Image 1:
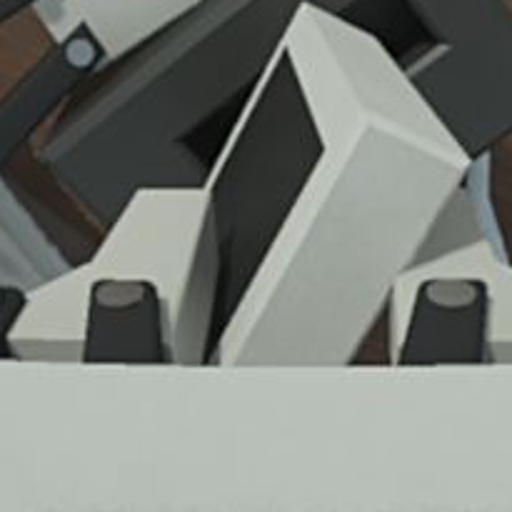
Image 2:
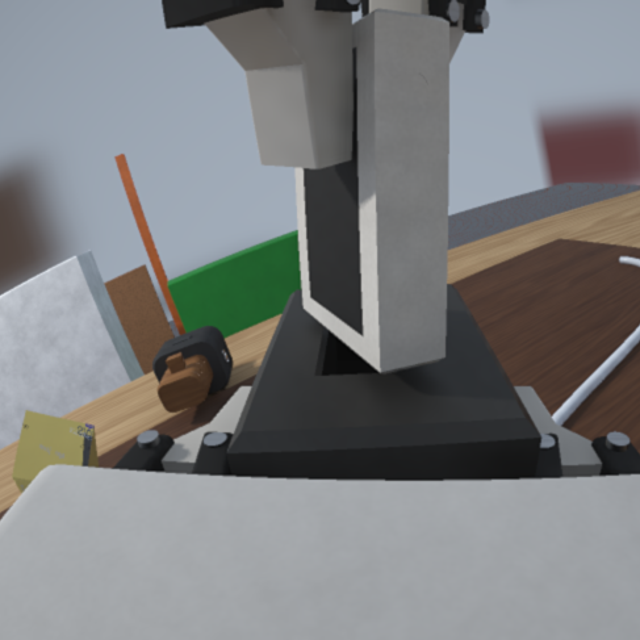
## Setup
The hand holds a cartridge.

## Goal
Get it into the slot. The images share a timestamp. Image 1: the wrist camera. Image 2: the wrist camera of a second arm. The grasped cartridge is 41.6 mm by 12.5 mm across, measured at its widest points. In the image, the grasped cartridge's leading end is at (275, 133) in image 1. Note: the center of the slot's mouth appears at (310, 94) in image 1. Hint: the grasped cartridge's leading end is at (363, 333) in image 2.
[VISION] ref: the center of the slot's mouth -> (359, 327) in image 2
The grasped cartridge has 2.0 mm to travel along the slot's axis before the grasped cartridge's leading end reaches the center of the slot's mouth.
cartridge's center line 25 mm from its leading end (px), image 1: (289, 191)
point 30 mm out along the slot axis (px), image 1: (328, 162)
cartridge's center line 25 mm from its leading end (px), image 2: (359, 209)
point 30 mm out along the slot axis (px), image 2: (353, 190)
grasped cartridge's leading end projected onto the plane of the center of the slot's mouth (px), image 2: (364, 342)
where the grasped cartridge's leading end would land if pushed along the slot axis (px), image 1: (275, 129)
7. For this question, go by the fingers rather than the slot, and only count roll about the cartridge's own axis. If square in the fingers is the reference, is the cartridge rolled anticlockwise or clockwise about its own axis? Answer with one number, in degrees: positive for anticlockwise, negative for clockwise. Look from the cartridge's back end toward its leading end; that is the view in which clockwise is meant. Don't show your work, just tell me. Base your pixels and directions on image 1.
-30
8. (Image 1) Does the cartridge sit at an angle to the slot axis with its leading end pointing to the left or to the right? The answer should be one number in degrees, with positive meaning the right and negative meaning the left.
-2
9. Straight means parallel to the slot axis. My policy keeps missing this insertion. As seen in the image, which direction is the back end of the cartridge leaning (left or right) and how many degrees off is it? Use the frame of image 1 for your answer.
Right, 2 degrees
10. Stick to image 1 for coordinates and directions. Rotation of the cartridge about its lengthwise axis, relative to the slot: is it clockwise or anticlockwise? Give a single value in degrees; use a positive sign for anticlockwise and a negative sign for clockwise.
24
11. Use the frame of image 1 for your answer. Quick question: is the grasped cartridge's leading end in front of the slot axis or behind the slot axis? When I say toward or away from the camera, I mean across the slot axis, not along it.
behind
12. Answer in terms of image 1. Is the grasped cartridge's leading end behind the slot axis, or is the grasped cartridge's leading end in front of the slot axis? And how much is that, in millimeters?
5 mm behind
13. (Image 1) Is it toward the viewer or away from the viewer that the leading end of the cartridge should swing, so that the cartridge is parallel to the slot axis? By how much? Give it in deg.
1° toward
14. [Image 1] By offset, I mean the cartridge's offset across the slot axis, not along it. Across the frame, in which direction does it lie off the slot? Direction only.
left
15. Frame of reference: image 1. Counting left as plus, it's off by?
7 mm
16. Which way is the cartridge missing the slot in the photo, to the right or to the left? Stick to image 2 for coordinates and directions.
It's missing it to the right.
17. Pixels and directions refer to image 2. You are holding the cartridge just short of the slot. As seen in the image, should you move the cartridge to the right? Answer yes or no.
No
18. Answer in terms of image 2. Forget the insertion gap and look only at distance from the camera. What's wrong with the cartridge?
Too close to the camera.
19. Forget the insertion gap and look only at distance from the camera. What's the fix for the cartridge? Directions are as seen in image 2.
Move it away from the camera.
